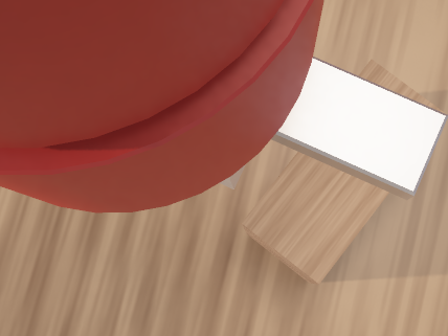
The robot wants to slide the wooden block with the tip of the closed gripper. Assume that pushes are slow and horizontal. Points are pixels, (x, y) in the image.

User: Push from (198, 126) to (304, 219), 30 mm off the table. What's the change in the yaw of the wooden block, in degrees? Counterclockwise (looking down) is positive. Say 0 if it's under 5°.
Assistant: 37
